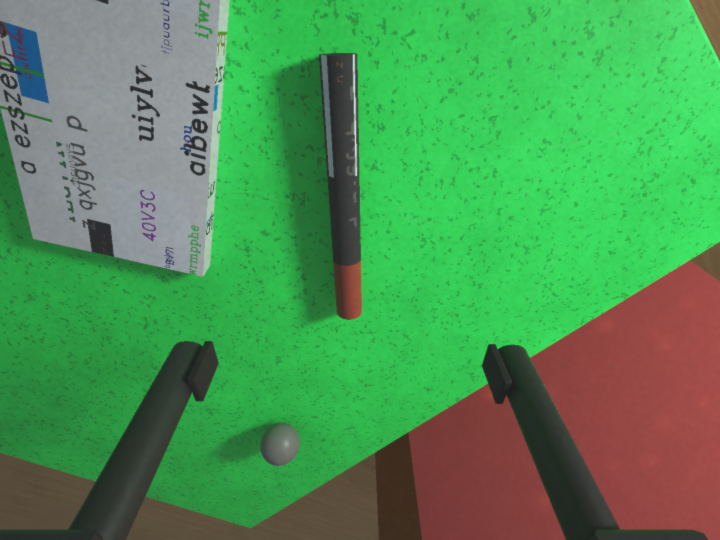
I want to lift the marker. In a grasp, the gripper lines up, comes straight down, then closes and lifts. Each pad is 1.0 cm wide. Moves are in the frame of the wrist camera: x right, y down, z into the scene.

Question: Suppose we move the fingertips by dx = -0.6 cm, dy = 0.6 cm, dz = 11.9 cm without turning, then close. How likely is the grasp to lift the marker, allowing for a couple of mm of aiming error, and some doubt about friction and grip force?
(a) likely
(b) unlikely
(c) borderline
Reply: b
